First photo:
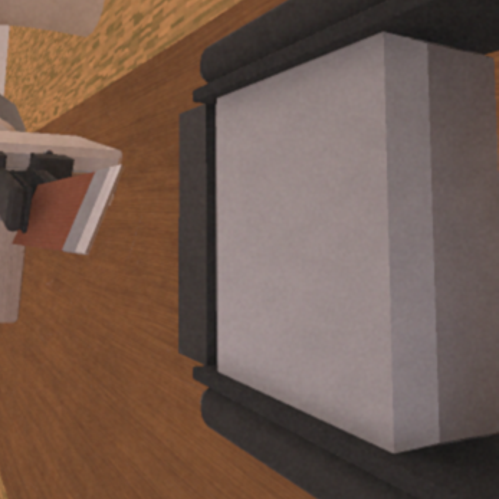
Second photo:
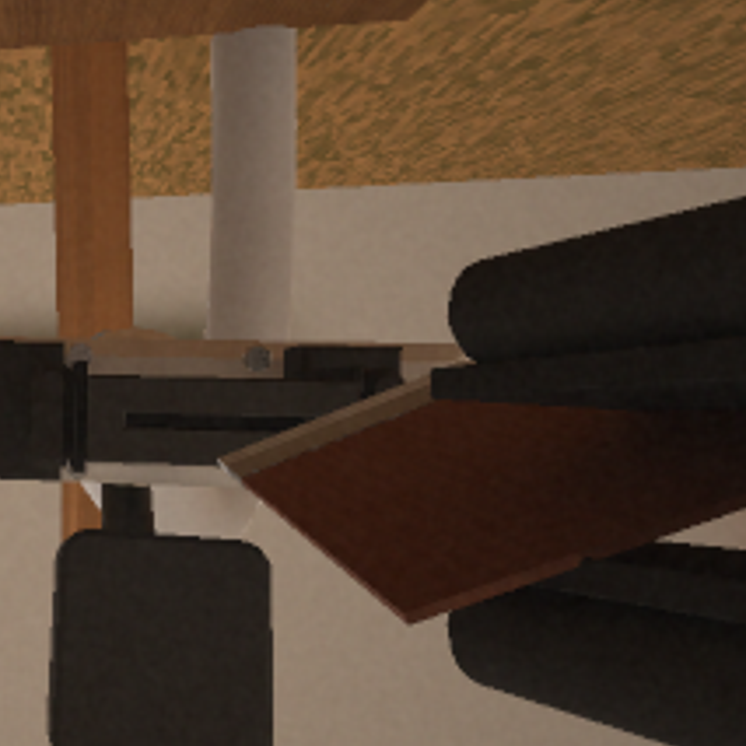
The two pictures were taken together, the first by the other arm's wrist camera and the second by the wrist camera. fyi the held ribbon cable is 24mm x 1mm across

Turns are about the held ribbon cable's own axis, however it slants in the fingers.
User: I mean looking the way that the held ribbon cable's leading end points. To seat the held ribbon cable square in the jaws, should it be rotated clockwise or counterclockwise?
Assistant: Clockwise
